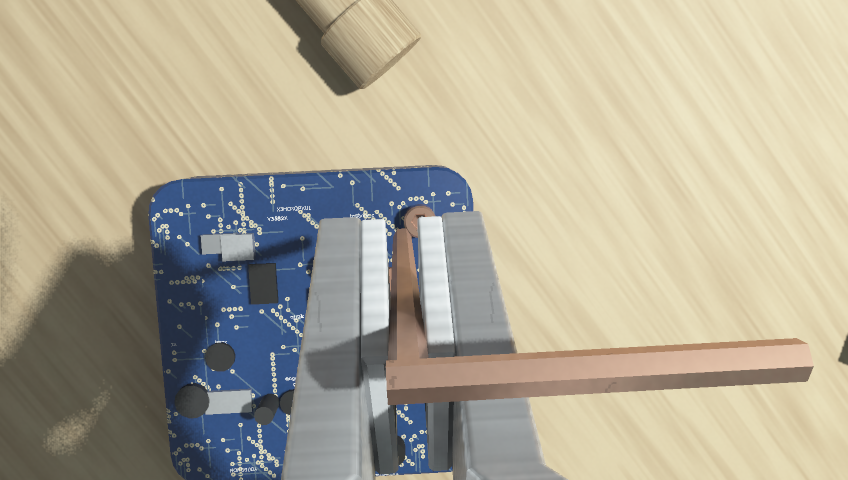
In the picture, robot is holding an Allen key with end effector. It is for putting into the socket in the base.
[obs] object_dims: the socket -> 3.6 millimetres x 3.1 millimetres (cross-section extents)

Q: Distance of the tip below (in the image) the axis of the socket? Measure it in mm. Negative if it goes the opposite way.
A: -1

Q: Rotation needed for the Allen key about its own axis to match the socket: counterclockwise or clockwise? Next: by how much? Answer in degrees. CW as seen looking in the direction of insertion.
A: 0 deg

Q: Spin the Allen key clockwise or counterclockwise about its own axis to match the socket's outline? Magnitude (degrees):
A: 0 deg

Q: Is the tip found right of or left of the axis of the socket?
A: Left

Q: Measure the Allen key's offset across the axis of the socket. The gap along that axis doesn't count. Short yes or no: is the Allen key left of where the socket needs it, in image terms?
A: Yes

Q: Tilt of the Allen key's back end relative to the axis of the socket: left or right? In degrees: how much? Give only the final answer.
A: 0 deg

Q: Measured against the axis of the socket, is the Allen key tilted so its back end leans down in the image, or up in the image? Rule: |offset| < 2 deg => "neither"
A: neither

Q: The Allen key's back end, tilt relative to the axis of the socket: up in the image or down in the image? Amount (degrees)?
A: 0 deg

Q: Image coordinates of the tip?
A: [402, 236]

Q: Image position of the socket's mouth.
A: [420, 222]

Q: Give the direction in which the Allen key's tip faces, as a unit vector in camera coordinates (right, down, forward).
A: [-0.03, -0.13, 0.99]

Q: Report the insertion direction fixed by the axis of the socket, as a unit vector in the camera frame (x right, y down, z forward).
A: [-0.03, -0.13, 0.99]

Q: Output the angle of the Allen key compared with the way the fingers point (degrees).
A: 41 deg

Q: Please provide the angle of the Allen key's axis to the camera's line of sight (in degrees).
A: 7 deg

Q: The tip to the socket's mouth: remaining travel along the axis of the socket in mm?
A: Unclear when looking along the axis: about 26 to 44 mm. A side view would help.

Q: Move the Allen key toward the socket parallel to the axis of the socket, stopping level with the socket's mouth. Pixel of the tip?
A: [401, 216]
